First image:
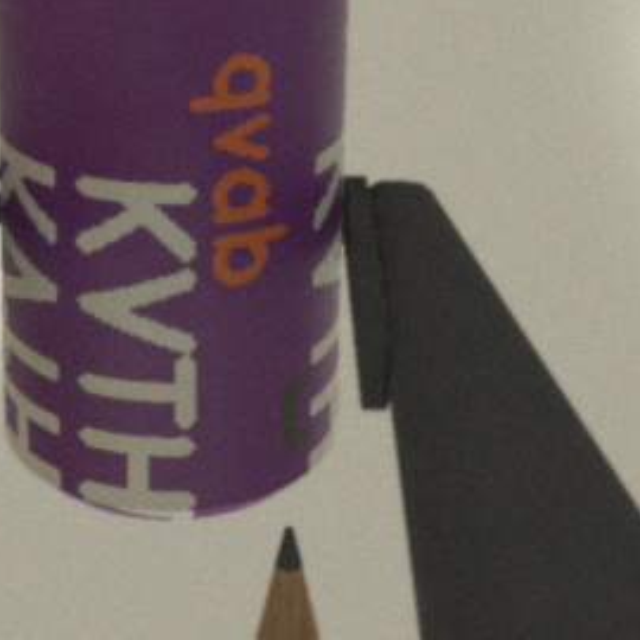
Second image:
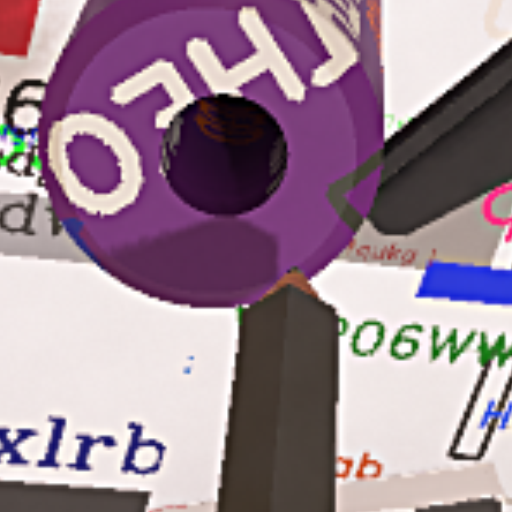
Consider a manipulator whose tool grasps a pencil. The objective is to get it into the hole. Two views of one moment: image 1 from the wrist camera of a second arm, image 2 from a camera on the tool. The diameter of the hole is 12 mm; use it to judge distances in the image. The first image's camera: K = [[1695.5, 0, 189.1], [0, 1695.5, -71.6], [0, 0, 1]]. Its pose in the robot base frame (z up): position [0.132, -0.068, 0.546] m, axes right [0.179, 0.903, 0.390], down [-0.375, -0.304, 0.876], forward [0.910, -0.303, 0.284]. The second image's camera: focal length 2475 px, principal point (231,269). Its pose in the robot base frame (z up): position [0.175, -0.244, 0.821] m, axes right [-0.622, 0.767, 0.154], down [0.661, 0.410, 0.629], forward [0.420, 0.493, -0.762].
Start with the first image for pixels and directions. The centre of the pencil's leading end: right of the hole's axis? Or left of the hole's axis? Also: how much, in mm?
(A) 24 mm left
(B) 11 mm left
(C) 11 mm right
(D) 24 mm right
C
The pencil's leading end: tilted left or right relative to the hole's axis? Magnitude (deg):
left, 1°
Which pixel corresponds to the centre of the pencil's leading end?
(289,528)
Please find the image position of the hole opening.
(182,444)
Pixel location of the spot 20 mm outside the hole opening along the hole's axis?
(181,620)
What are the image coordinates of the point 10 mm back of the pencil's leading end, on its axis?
(288,615)
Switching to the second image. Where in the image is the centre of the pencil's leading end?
(295,271)
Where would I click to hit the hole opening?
(224,155)
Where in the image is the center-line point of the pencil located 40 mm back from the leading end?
(281,451)
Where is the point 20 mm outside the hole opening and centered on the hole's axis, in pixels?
(210,222)
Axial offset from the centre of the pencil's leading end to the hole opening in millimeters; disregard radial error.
9 mm
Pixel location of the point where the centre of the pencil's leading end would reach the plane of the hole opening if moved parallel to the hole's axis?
(298,239)
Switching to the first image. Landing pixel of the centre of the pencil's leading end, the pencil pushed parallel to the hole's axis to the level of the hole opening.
(290,445)
